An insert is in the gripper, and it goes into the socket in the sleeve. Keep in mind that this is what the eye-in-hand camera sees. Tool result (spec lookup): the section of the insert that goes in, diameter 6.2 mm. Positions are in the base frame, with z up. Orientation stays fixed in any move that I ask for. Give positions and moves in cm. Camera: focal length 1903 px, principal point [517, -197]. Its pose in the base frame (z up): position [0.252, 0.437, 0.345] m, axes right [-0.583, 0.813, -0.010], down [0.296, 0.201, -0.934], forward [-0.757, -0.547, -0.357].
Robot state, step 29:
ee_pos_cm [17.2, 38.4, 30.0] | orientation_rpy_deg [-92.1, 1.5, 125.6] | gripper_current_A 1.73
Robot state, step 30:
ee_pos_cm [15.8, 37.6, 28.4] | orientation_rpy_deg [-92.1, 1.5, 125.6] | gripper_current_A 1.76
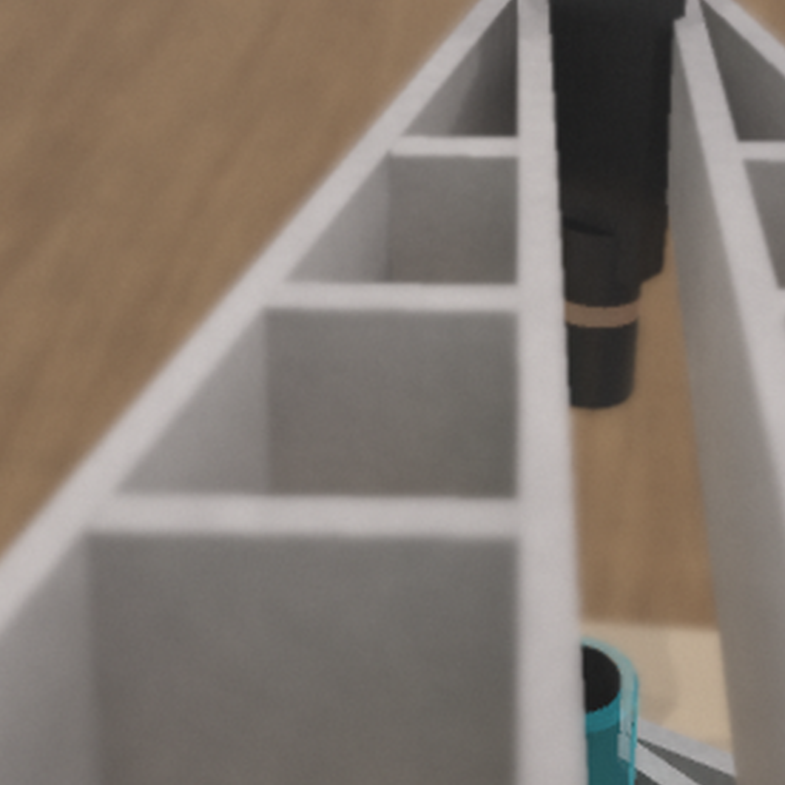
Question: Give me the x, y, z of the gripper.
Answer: [15.8, 37.6, 28.4]
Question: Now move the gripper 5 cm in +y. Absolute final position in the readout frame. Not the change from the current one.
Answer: [15.8, 42.6, 28.4]
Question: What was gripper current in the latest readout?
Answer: 1.76 A
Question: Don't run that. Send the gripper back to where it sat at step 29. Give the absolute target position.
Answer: [17.2, 38.4, 30.0]
